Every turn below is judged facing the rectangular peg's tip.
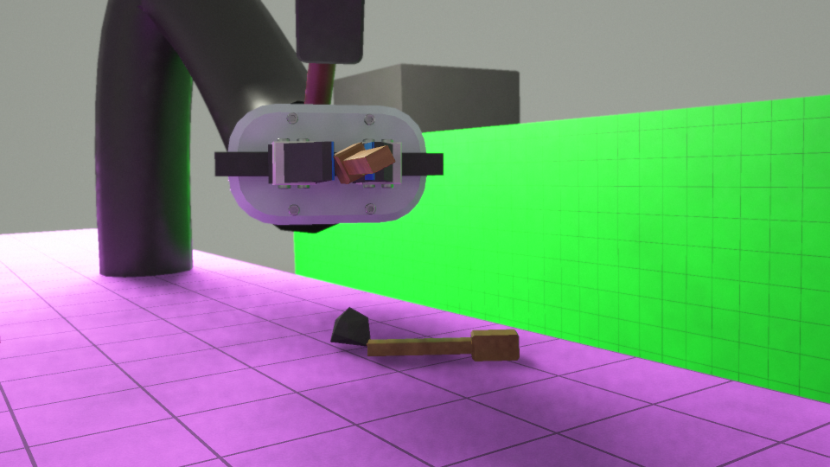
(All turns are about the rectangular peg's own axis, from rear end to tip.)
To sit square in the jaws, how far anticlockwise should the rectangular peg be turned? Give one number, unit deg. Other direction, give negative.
-27
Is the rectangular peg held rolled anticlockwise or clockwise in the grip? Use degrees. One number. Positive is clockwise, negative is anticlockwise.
-27
